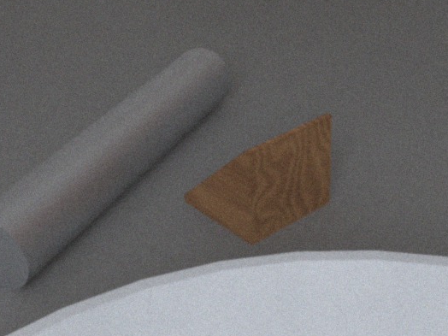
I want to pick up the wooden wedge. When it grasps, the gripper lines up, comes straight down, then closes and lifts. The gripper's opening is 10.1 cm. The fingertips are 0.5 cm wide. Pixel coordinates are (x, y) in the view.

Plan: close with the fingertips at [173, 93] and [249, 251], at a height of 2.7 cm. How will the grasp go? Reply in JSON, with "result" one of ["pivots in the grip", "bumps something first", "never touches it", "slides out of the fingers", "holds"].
{"result": "never touches it"}
